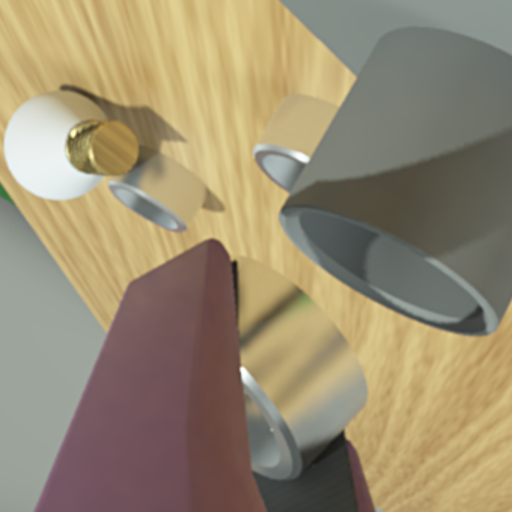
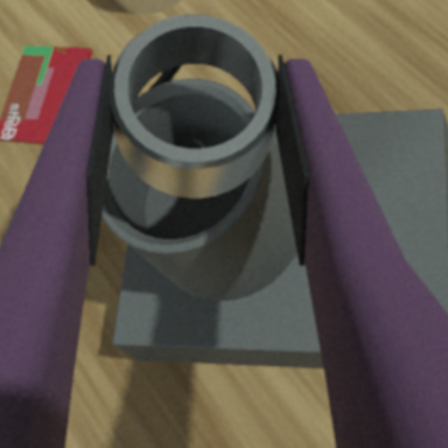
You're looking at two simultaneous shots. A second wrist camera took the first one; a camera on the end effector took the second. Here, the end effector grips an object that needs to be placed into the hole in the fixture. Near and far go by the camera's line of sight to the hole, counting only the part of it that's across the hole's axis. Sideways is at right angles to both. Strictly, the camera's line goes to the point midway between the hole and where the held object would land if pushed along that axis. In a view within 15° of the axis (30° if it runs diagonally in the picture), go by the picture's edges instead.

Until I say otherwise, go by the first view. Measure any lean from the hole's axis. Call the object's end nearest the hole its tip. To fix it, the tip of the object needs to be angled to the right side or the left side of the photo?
It needs to be angled to the left side.
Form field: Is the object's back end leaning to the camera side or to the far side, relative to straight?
The back end leans 13° to the camera side.
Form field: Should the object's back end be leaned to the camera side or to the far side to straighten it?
The back end should be leaned 13° to the far side.
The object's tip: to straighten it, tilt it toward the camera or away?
Toward, by 13°.
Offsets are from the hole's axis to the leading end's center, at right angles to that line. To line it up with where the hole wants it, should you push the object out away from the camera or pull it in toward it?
Push out
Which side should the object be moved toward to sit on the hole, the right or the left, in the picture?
right
